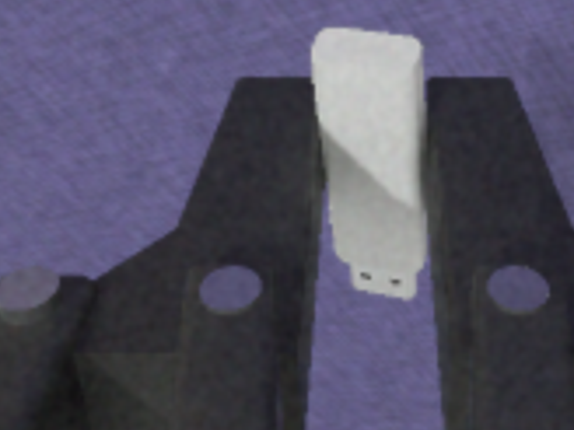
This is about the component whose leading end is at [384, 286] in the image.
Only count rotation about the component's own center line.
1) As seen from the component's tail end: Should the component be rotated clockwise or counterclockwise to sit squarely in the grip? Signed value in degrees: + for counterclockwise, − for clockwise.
15

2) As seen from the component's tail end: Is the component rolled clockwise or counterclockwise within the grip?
clockwise

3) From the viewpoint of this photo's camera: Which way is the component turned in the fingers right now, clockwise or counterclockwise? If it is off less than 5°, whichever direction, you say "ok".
clockwise
